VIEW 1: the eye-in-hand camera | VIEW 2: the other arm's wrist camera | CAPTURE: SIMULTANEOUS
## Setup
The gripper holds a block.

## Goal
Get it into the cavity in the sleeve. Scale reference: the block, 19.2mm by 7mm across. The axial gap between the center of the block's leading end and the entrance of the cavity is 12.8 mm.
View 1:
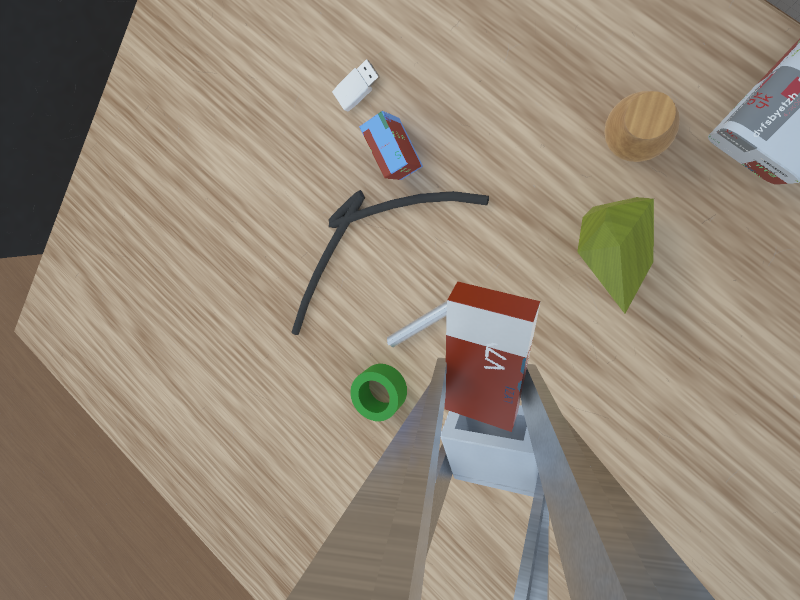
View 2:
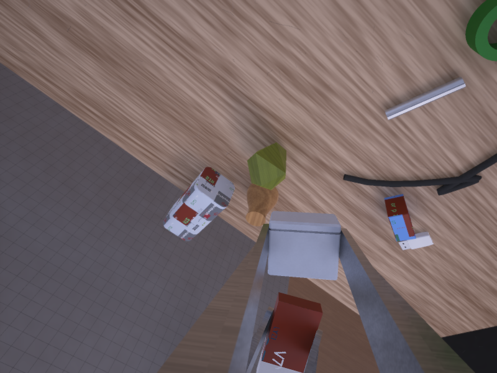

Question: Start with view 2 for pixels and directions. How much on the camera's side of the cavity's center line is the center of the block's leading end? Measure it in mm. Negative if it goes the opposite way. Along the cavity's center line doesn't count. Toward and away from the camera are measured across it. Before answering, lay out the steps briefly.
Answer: View 2: tip at (300, 302), cavity at (301, 268)
View 1: tip at (480, 410), cavity at (491, 422)
Let g be the gap along the axis, d the offset away from view 2's camera, and s the offset to the right in view 2
s ≈ 0.1 mm
In view 2 it looks 14.0 mm out along the axis: 0.9 g - 0.44 d = 14.0
In view 1 it looks 3.7 mm out along the axis: 0.61 g + 0.74 d + 0.28 s = 3.7
Solving: g = 12.8 mm, d = -5.6 mm
Answer: 5.6
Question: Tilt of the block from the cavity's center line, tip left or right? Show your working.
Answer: Tip at (300, 302)
30 mm back along its center line: (282, 359)
If it were straight, that would be at (297, 362)
The difference has a component of 14.7 px left
At about 2.24 px/mm, that's 14.7 / 2.24 = 6.6 mm
Its rear end leans asin(6.6 / 30) = 13° that way, so its tip points right
Answer: right
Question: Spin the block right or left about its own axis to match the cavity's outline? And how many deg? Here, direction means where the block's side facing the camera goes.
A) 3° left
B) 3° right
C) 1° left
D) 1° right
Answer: A
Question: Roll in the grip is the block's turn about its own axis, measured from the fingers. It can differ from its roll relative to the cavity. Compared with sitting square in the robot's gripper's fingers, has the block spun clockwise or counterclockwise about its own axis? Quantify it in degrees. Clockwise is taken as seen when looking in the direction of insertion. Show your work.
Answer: Across its tip, its midline runs from (278, 296) to (321, 308)
Square in the fingers, that would run from (279, 293) to (321, 311)
So it's rolled about 16° clockwise
Answer: 16° clockwise
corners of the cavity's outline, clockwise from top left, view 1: (462, 406), (529, 416), (523, 440), (454, 428)
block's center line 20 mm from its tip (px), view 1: (486, 365)
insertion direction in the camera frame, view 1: [0.25, 0.78, 0.58]
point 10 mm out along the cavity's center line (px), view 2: (300, 289)
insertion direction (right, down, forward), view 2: [0.01, -0.98, -0.19]
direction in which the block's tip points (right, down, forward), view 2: [0.23, -0.95, -0.20]
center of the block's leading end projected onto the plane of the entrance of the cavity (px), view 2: (301, 274)
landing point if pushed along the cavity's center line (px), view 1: (487, 438)
